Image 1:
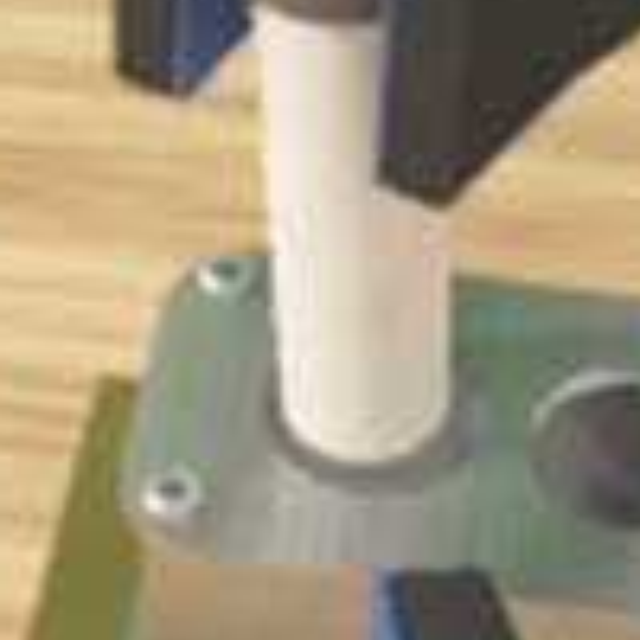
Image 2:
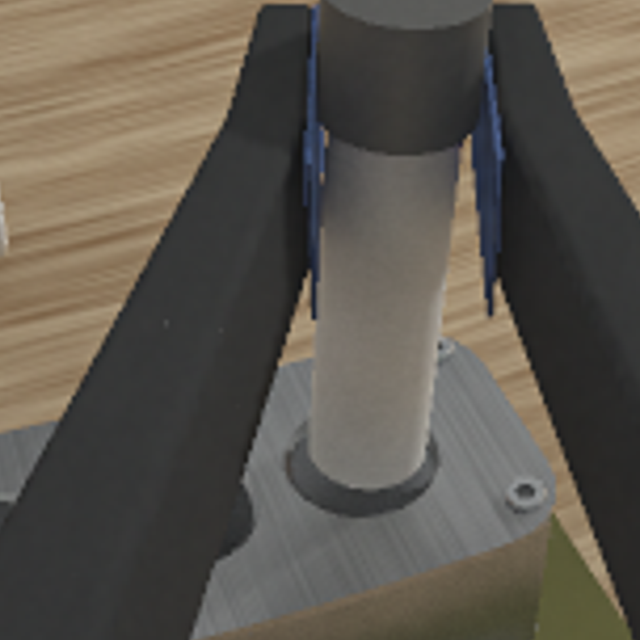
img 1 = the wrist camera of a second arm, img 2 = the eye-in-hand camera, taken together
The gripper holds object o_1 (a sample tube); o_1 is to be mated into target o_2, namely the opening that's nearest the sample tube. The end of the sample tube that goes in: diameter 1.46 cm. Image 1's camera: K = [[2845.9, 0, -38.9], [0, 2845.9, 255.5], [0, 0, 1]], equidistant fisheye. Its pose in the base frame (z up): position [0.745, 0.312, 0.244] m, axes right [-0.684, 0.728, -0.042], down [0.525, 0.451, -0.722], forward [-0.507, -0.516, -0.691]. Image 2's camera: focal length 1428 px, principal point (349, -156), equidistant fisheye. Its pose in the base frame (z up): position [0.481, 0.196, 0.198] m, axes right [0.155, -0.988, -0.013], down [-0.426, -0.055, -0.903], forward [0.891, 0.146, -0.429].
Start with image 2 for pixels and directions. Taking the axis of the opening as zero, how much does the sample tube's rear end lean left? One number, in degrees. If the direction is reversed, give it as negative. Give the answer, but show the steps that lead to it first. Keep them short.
Bottom at (366, 452)
50 mm back along its center line: (395, 125)
If it were straight, that would be at (363, 142)
The difference has a component of 32.3 px right
At about 9.49 px/mm, that's 32.3 / 9.49 = 3.4 mm
Its rear end leans asin(3.4 / 50) = 4° that way, so its bottom points left
So: -4
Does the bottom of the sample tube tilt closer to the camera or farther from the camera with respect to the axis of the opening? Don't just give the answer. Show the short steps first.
Bottom at (366, 452)
50 mm back along its center line: (395, 125)
If it were straight, that would be at (363, 142)
The difference has a component of 18.2 px farther from the camera
At about 5.68 px/mm, that's 18.2 / 5.68 = 3.2 mm
Its rear end leans asin(3.2 / 50) = 4° that way, so its bottom points closer to the camera
So: Closer
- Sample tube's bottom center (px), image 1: (367, 406)
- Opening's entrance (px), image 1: (374, 412)
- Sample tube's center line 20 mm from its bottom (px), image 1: (360, 248)
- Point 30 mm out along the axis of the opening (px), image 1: (395, 164)
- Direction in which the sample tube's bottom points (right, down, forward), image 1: [0.13, 0.71, 0.70]
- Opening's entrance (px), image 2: (361, 457)
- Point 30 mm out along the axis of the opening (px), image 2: (359, 288)
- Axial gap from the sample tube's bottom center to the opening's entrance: 0.8 mm
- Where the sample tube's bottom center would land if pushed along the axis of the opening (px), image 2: (366, 456)
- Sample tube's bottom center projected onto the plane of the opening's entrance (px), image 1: (367, 411)
